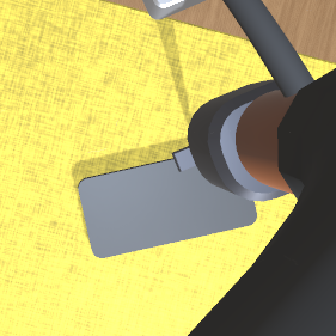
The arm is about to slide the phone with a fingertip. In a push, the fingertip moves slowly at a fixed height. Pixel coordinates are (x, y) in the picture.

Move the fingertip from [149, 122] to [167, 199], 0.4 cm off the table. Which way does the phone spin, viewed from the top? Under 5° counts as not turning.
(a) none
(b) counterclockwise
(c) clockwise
a
